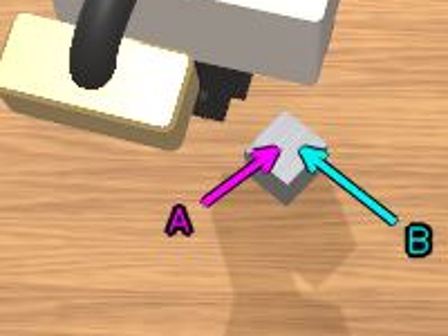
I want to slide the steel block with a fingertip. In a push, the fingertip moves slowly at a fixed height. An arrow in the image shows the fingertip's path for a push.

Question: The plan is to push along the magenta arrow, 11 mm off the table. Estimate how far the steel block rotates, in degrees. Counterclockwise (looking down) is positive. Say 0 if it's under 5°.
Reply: -49
